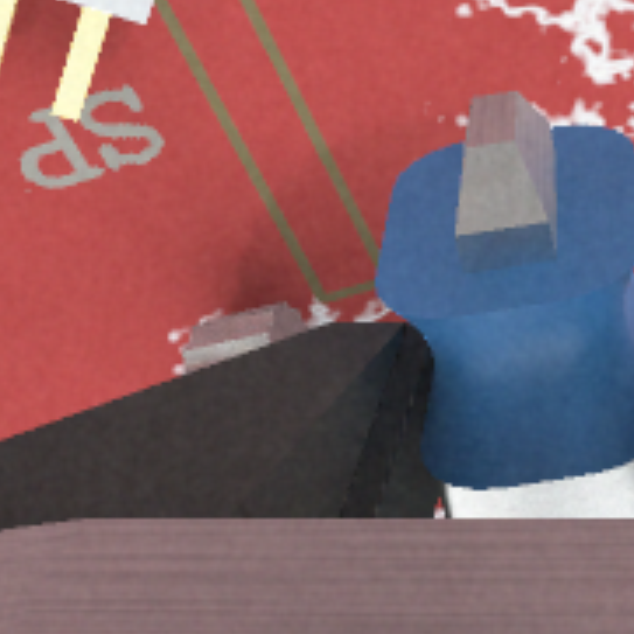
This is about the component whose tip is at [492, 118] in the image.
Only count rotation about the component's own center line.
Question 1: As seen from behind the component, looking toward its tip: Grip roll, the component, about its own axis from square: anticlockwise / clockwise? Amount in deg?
5 degrees clockwise
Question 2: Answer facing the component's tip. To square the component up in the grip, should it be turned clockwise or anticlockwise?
clockwise
